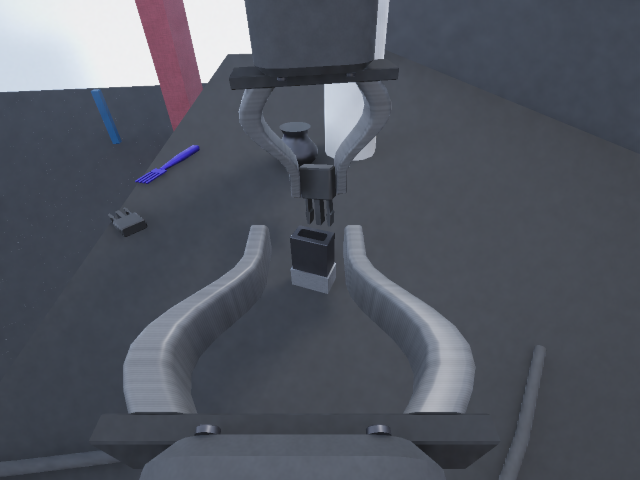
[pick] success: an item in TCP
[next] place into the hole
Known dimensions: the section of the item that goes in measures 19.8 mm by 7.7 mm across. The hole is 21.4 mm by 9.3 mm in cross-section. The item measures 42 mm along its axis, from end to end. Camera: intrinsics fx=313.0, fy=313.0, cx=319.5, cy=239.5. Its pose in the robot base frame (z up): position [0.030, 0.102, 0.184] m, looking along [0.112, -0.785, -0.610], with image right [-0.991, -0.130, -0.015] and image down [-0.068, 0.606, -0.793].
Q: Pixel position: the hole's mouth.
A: [312, 234]
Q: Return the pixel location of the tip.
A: [320, 223]
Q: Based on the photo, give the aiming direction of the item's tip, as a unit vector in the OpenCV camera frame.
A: [0.07, 0.88, 0.47]
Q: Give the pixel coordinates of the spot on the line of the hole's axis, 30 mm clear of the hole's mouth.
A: [311, 199]
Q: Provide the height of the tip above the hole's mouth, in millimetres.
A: 7
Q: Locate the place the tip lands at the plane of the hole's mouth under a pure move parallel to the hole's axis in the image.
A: [320, 231]
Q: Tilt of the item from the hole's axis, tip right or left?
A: Right
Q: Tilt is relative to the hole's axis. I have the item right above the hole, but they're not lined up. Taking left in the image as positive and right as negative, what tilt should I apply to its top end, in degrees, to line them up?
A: -3°
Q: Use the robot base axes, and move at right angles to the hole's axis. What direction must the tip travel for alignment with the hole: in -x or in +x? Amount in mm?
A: 5 mm +x
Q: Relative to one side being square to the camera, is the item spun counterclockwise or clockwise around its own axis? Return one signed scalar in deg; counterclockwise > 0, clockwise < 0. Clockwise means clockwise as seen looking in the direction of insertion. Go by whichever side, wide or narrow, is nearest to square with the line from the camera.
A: -23
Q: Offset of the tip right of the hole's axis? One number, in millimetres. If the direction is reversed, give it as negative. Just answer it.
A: 6
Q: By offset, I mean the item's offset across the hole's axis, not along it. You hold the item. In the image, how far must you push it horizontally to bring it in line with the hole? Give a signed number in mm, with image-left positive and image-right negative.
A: +6 mm
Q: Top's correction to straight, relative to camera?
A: 9° toward the camera.
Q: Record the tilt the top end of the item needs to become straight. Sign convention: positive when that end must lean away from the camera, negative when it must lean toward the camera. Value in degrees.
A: -9°
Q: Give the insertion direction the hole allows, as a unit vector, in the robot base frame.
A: [0.00, 0.00, -1.00]
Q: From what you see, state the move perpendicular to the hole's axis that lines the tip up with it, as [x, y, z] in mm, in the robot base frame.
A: [5.4, 5.2, 0.0]
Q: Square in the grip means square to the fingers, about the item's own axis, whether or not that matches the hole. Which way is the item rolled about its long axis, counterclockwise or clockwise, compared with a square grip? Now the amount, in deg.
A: 28 degrees clockwise
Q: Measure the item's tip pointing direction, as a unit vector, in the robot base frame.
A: [-0.07, 0.15, -0.99]
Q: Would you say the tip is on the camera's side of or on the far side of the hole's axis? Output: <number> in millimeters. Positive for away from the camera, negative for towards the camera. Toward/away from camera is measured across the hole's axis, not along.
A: 4
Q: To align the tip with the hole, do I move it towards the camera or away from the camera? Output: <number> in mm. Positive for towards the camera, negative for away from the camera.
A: 4
